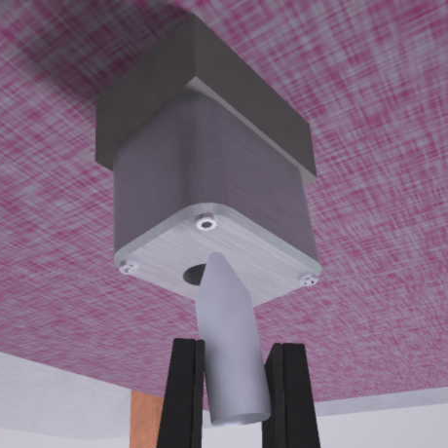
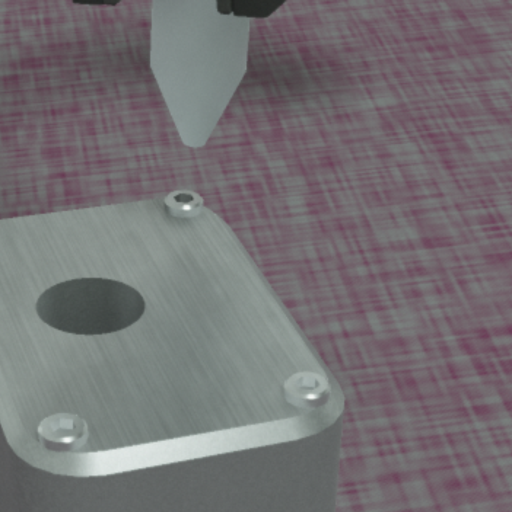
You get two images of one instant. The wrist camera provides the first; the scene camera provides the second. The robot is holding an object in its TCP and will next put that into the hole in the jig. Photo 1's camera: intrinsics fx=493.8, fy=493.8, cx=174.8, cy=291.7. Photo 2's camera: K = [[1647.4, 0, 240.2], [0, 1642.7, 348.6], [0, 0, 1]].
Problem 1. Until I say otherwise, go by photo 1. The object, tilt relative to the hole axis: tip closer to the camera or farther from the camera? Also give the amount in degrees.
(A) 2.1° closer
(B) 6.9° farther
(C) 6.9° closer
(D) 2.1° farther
A

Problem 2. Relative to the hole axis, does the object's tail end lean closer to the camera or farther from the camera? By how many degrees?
2.1° farther

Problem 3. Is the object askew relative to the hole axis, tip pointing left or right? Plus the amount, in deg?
2.5° left

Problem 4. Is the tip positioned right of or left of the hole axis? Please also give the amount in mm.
3.0 mm right

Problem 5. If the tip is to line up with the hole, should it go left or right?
Left

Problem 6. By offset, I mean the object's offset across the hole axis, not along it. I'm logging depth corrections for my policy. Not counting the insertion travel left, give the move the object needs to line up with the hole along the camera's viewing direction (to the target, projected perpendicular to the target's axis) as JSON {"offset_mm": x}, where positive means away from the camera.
{"offset_mm": 27.8}

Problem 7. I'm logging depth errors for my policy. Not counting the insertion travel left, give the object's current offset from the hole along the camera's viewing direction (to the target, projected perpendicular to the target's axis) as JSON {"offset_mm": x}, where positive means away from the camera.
{"offset_mm": -27.8}

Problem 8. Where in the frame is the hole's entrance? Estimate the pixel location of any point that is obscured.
(205,275)

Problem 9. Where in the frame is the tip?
(215,255)

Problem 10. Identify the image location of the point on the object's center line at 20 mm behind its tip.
(228,337)

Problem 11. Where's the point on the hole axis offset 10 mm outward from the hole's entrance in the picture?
(208,306)

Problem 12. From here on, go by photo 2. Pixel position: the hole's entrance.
(90,305)

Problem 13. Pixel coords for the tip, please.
(194,141)

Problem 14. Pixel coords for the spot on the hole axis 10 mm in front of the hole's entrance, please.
(89,234)

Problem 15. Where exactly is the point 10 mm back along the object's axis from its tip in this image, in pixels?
(197,73)

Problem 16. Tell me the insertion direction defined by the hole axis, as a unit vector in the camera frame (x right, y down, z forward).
[-0.03, 0.84, 0.55]

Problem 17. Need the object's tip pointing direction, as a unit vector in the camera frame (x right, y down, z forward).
[-0.06, 0.81, 0.59]

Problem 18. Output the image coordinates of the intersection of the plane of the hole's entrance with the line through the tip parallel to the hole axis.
(192,210)

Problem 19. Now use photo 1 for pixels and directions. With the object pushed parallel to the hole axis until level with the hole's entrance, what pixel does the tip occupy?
(211,218)
